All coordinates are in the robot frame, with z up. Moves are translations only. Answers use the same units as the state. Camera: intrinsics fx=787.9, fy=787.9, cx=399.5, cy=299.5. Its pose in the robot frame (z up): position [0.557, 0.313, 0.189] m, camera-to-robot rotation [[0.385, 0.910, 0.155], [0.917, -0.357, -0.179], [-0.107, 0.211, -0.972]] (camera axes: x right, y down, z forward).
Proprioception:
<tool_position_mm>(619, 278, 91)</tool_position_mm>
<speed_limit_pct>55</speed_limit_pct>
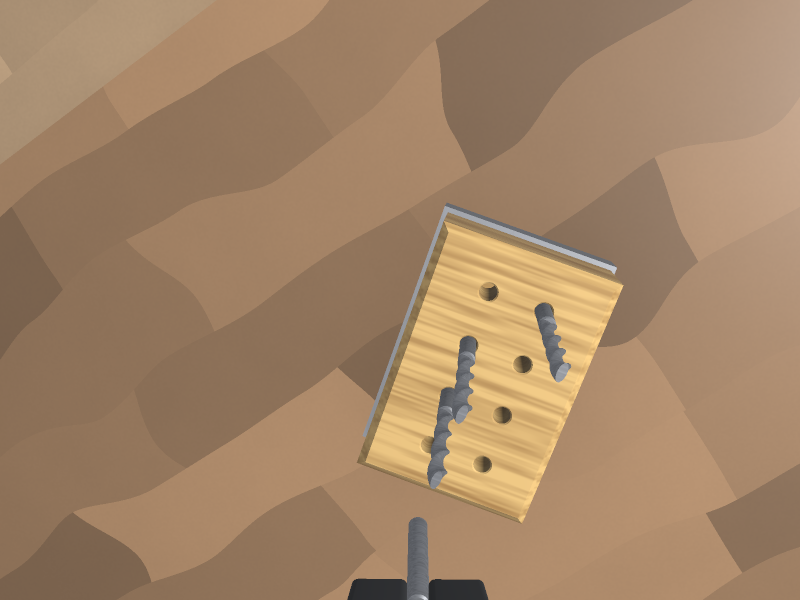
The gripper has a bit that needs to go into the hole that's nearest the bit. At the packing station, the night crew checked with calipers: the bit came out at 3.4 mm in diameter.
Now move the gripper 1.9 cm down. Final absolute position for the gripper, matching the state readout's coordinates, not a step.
(619, 278, 72)
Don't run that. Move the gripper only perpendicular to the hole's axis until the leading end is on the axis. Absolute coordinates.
(617, 279, 91)
